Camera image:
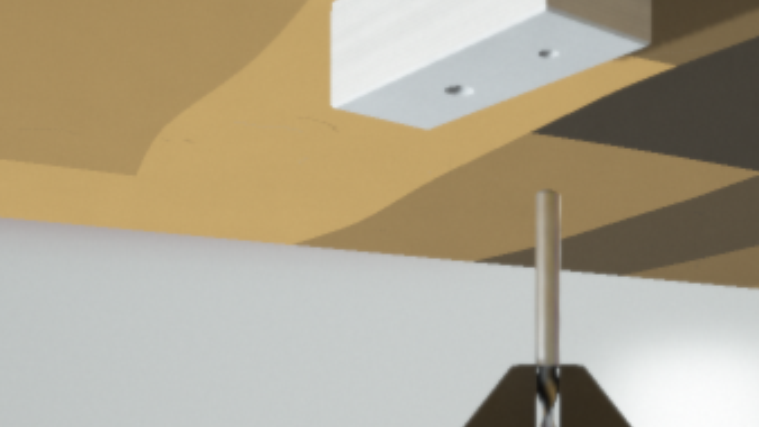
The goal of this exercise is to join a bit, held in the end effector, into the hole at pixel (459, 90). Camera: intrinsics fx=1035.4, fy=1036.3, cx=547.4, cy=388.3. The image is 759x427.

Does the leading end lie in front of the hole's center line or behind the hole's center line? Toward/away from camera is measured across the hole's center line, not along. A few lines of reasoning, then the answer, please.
Leading end at (547, 192), hole at (459, 90)
Gap along the axis ≈ 13.4 mm
Pushed straight in, it lands at (547, 87)
Its miss has a component of 4.9 px toward the viewer
Scale that way ≈ 2.59 px/mm
Offset = 4.9 / 2.59 = 1.9 mm
Final answer: in front
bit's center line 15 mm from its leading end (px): (547, 310)
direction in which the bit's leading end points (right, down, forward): [0.00, -1.00, 0.05]
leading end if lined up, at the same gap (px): (459, 194)
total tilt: 0°
